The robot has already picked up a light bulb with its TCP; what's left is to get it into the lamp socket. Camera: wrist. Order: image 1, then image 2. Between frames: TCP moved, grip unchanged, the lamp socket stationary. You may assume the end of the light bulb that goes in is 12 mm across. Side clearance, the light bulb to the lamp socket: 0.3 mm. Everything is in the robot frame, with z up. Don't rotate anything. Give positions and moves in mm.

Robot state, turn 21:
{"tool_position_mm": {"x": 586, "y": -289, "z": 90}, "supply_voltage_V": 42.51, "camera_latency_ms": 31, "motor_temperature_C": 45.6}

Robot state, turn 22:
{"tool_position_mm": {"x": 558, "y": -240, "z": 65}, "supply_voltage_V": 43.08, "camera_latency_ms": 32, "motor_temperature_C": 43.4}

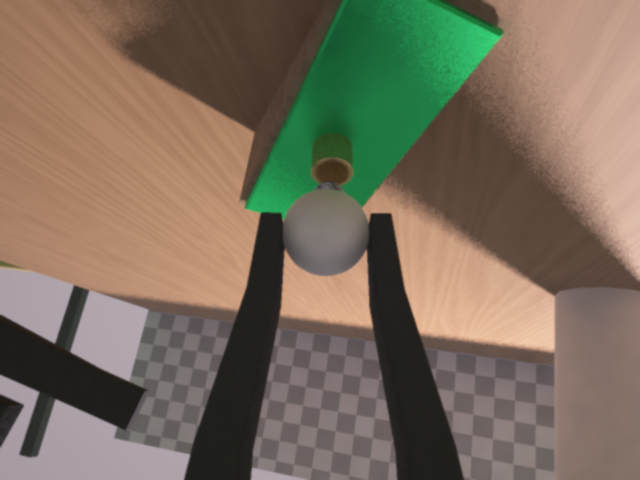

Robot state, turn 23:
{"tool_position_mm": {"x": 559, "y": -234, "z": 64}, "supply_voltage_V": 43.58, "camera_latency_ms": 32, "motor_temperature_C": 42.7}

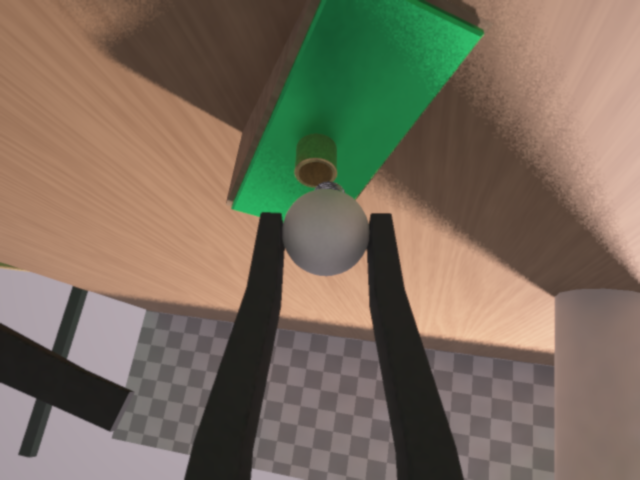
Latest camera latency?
32 ms
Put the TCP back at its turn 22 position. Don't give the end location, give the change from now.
{"x": -1, "y": -6, "z": 1}
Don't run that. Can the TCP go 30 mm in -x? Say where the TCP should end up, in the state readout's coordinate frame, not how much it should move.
{"x": 529, "y": -234, "z": 64}
